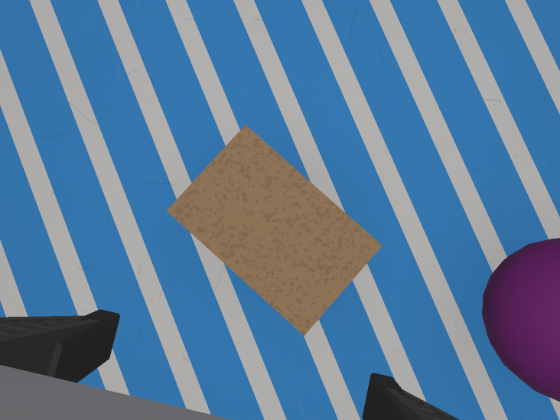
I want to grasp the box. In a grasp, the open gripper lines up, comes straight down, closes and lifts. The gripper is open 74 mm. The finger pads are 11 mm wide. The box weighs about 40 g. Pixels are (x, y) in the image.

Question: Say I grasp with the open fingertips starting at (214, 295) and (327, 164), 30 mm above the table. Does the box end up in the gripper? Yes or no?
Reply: Yes
